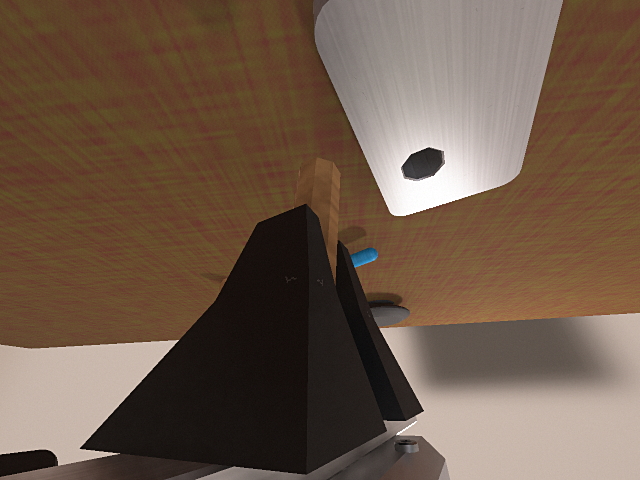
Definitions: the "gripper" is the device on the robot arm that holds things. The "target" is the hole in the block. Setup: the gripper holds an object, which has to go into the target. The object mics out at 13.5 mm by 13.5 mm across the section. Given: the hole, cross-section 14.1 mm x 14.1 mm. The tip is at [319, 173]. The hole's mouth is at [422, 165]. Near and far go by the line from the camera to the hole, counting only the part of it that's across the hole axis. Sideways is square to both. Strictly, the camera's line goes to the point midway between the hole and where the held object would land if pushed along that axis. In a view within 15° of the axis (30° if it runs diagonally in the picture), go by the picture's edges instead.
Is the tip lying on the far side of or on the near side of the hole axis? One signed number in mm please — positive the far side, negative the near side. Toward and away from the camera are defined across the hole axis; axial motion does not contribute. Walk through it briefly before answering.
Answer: Tip at [319, 173], hole at [422, 165]
Gap along the axis ≈ 8.0 mm
Pushed straight in, it lands at [318, 158]
Its miss has a component of 37.0 px to the near side
Scale that way ≈ 2.08 px/mm
Offset = 37.0 / 2.08 = 17.8 mm
Final answer: -17.8

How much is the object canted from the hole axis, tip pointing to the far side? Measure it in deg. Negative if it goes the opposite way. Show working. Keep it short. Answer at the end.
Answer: Tip at [319, 173]
10 mm back along its center line: [316, 196]
If it were straight, that would be at [320, 195]
The difference has a component of 0.5 px to the far side
At about 2.26 px/mm, that's 0.5 / 2.26 = 0.2 mm
Its rear end leans asin(0.2 / 10) = 1° that way, so its tip points to the near side
Final answer: -1

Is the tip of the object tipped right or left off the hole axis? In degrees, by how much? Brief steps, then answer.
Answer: Tip at [319, 173]
10 mm back along its center line: [316, 196]
If it were straight, that would be at [320, 195]
The difference has a component of 3.8 px left
At about 3.02 px/mm, that's 3.8 / 3.02 = 1.3 mm
Its rear end leans asin(1.3 / 10) = 7° that way, so its tip points right
Final answer: right, 7°

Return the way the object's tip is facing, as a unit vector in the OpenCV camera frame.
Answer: [0.07, -0.88, 0.48]

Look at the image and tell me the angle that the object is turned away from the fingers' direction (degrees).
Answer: 7°

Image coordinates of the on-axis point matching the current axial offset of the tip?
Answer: [428, 180]
